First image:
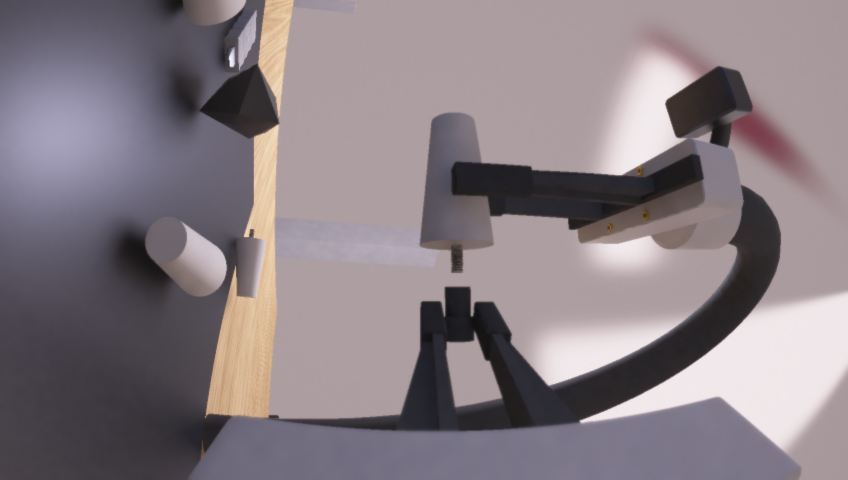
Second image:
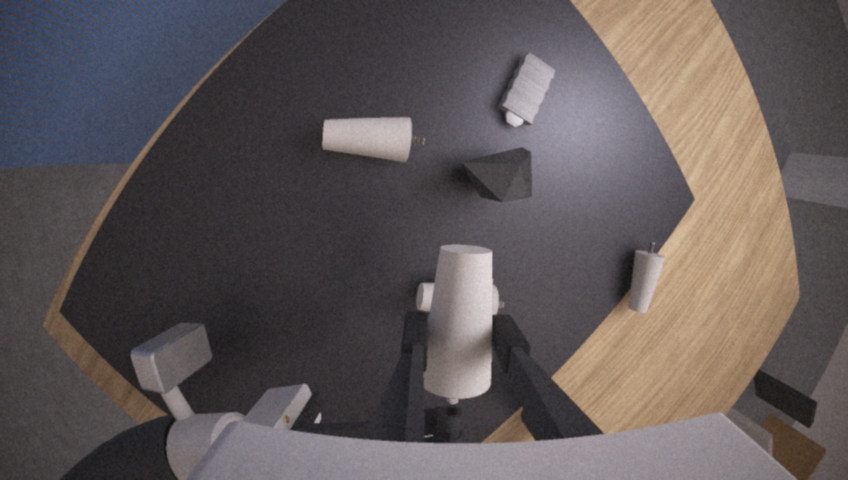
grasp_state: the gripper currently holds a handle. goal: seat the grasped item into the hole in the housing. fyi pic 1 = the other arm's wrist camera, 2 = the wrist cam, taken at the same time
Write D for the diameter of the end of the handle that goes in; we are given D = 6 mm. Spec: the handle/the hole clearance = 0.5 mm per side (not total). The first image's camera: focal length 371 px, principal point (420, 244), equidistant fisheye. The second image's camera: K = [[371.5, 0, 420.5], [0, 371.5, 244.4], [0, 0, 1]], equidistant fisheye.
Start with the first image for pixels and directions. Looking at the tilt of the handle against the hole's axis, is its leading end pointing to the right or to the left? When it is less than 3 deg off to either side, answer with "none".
none

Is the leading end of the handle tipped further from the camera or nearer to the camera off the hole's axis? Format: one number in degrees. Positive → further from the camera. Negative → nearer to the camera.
0
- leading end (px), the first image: (457, 272)
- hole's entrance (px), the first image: (457, 286)
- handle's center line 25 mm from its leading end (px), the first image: (456, 217)
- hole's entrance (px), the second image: (449, 411)
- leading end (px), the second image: (452, 400)
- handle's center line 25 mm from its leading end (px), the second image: (456, 354)
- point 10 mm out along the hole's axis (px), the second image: (451, 394)
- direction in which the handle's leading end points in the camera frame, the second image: [-0.06, 0.99, 0.16]
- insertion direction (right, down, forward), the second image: [-0.05, 0.99, 0.16]
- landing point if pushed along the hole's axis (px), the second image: (450, 411)
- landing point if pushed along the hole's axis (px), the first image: (457, 286)
